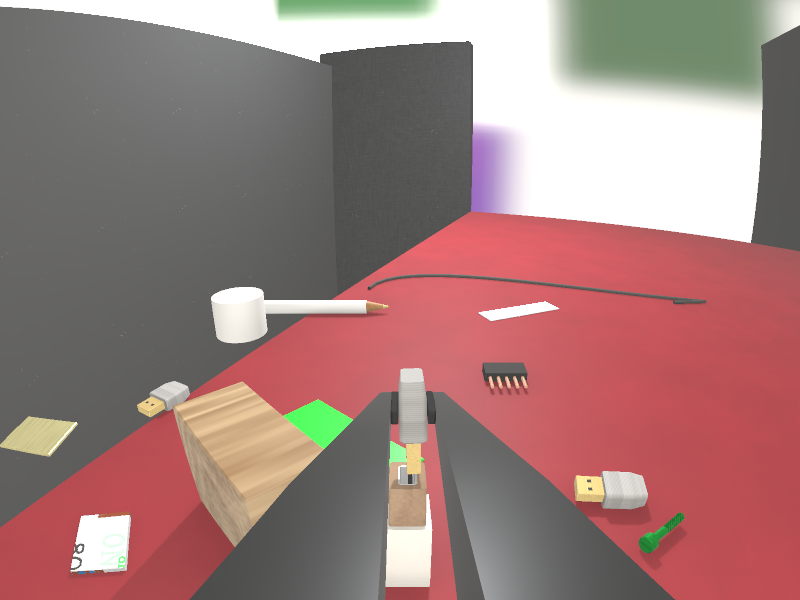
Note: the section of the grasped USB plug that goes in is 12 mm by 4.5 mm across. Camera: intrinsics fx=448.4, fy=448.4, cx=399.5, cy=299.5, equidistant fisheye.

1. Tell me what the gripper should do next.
Tilt the grasped USB plug's tail end 2 degrees further from the camera, pivoting on its leading end. Move the grasped USB plug 1.9 mm to the left and 1.2 mm nearer to the camera. Then slide it straight in.
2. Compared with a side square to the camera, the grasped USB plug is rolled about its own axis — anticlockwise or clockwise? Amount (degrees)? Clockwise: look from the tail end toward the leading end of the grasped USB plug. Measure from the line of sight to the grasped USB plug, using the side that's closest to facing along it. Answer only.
anticlockwise, 1 degree
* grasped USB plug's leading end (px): (413, 465)
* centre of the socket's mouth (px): (407, 474)
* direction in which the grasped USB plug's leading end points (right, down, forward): [0.03, 0.99, 0.13]
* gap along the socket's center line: 2.9 mm
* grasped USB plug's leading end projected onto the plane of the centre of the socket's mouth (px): (413, 473)
